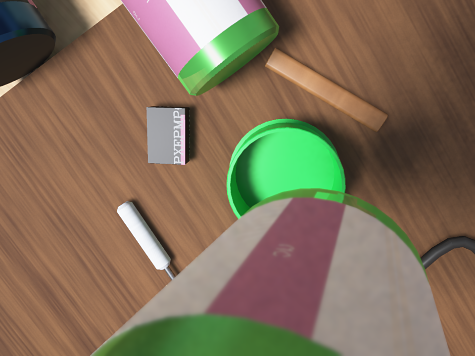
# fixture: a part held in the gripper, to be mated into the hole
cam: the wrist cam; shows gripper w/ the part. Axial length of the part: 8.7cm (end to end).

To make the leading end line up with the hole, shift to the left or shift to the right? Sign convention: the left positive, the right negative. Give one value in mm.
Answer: 6.2
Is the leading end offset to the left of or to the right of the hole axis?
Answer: Right
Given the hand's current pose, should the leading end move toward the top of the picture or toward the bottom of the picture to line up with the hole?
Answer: Up
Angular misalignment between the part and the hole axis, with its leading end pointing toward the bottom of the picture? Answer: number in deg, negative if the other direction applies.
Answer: 1
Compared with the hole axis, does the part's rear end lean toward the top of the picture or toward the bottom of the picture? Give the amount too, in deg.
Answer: 1 deg up
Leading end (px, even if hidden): x=316, y=284
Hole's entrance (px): x=285, y=186
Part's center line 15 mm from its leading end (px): x=307, y=315
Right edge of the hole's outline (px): x=341, y=188
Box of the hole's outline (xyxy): [230, 131, 341, 238]
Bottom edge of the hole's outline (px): x=283, y=238
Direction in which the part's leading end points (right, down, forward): [0.32, -0.20, 0.92]
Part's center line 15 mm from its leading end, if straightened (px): x=323, y=317
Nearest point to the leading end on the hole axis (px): x=292, y=278
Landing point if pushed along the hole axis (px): x=297, y=189
